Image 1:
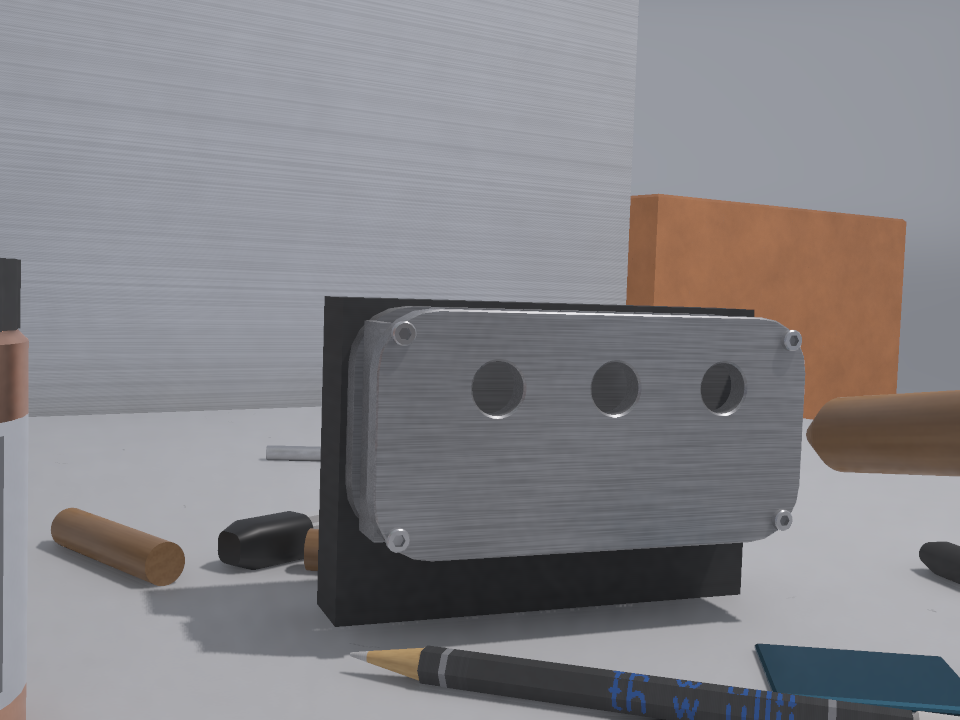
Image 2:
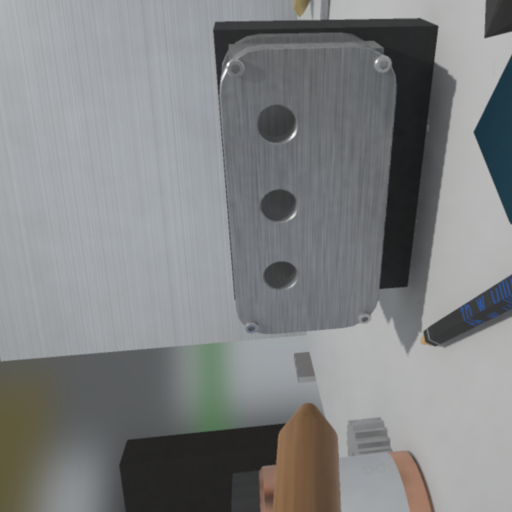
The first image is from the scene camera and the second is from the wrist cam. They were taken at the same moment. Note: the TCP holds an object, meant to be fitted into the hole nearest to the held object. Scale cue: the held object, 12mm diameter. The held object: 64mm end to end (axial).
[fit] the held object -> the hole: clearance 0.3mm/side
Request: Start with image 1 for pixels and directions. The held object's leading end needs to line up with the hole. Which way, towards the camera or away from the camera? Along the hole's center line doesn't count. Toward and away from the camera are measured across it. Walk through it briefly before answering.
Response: Image 1: tip at x=815, y=434, hole at x=616, y=388
Image 2: tip at x=308, y=409, hole at x=279, y=206
Let g be the gap along the axis, d the offset away from image 1's camera, and s the offset downward in image 1
s ≈ 0.9 mm
In image 1 it looks 33.6 mm out along the axis: 0.48 g + 0.88 d = 33.6
In image 2 it looks 43.5 mm out along the axis: 0.48 g - 0.84 d + 0.27 s = 43.5
Solving: g = 80.3 mm, d = -5.6 mm
Answer: Away
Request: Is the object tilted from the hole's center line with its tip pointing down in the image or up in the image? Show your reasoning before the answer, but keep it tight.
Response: Tip at x=815, y=434
20 mm back along its center line: x=901, y=433
If it were straight, that would be at x=902, y=453
The difference has a component of 18.7 px up in the image
At about 6.74 px/mm, that's 18.7 / 6.74 = 2.8 mm
Its tail end leans asin(2.8 / 20) = 8° that way, so its tip points down in the image
Answer: Down
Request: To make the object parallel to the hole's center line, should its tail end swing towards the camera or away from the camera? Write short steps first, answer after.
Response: If it were straight, the object would be seen about 39° from end-on
It's seen about 37° from end-on
Its tail end leans 39 - 37 = 2° towards the camera, so its tip points away from the camera
Answer: Away
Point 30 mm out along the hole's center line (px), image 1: x=683, y=402
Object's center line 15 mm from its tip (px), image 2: x=307, y=476
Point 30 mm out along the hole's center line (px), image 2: x=287, y=254
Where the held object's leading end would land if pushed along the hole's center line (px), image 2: x=278, y=221
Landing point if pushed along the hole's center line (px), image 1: x=593, y=387
